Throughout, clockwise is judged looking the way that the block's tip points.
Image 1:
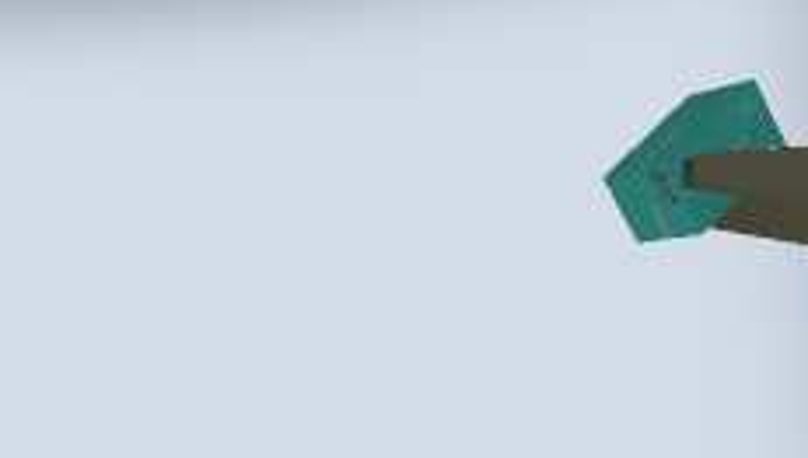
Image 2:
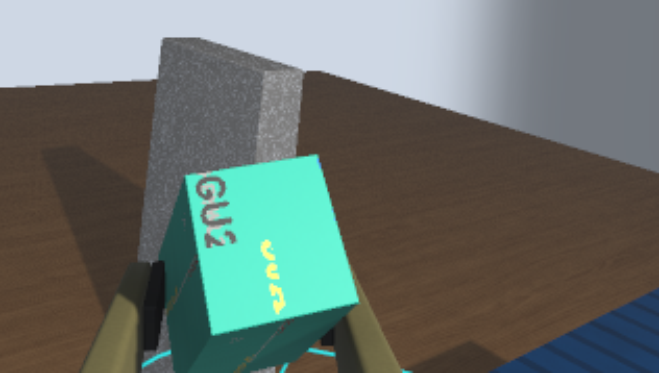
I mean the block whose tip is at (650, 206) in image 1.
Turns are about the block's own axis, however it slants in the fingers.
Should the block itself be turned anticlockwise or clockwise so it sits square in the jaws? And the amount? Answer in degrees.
clockwise, 12°

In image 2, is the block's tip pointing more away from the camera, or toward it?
away

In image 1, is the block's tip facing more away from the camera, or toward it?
toward
